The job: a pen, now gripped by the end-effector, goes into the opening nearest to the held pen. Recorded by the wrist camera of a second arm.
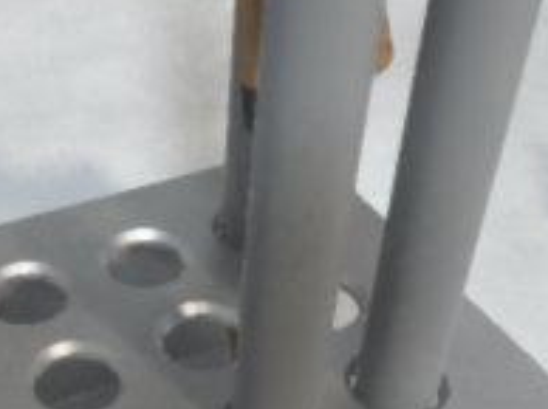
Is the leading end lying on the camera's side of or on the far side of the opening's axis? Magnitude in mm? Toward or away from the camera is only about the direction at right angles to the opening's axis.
0.1 mm to the camera's side
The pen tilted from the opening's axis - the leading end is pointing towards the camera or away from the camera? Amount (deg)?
1° away
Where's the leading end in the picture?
(249, 128)
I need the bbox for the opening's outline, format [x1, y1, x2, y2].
[161, 307, 245, 364]
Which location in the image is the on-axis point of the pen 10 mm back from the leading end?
(258, 52)
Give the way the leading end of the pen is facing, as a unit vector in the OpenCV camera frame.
[-0.05, 0.72, 0.69]
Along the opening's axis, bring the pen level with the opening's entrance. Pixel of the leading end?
(233, 337)
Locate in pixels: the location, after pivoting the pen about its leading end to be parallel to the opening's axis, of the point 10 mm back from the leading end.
(255, 51)
